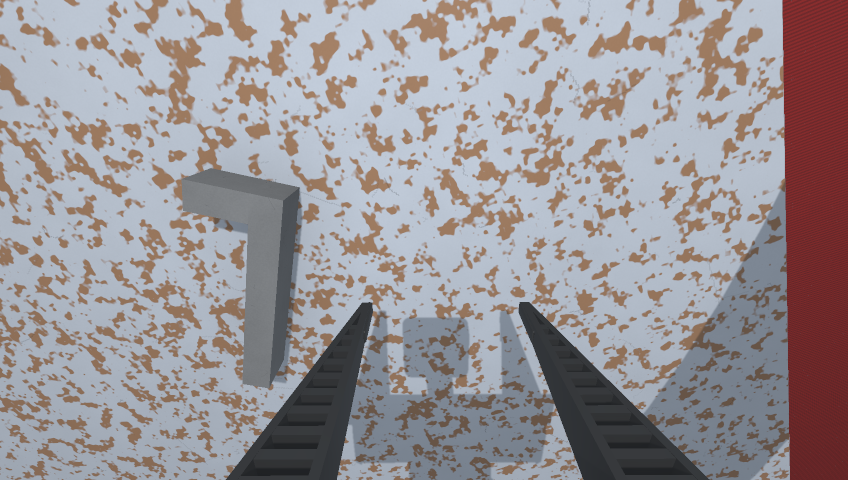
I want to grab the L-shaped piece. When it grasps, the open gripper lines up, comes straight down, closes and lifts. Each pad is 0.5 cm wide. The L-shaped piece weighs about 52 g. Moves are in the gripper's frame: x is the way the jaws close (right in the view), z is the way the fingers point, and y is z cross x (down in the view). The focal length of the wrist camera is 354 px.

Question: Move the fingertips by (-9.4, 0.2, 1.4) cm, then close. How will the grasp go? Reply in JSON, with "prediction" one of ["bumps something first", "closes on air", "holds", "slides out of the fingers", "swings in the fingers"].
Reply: {"prediction": "closes on air"}

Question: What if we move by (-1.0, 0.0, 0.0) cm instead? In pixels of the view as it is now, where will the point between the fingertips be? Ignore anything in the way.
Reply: (424, 307)

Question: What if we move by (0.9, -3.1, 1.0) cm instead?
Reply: (465, 236)

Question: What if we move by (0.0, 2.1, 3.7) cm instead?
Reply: (441, 300)

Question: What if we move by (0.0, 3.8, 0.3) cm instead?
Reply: (443, 367)

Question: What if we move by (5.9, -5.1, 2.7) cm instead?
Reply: (570, 183)

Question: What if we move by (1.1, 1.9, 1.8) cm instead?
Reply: (463, 317)

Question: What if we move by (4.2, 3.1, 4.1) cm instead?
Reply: (510, 310)
